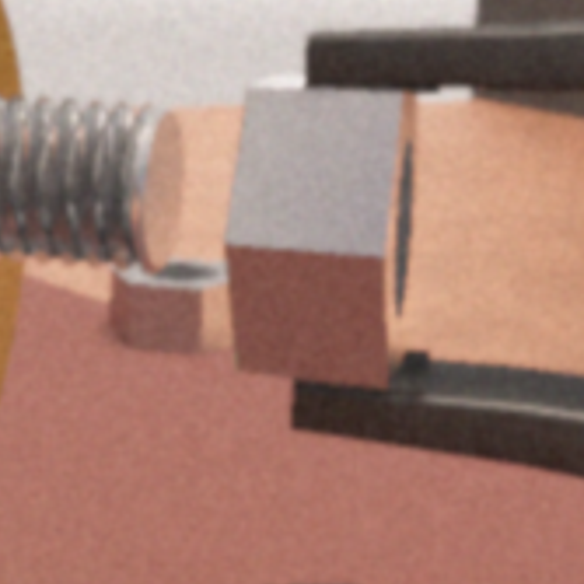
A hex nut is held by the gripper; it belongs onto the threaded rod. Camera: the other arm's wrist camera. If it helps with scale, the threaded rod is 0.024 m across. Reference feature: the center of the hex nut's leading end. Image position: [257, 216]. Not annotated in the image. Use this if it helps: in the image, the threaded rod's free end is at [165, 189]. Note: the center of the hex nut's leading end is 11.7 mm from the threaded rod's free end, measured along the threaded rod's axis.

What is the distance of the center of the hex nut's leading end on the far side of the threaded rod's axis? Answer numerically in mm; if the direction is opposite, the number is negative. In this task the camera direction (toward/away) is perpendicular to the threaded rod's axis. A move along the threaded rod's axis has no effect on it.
7.2
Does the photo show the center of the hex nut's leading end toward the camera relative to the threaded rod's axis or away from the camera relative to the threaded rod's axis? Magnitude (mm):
away, 7.2 mm
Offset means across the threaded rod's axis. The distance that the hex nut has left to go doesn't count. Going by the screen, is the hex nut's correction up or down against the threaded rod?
The correction is up on the screen.
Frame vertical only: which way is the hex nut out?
Toward the bottom
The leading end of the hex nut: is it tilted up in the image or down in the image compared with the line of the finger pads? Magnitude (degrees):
up, 0.1°
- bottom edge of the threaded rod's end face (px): [159, 268]
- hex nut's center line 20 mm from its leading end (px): [401, 228]
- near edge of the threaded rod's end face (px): [144, 187]
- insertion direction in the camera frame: [-0.96, -0.05, 0.27]
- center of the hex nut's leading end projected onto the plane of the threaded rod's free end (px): [176, 210]
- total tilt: 0.0°
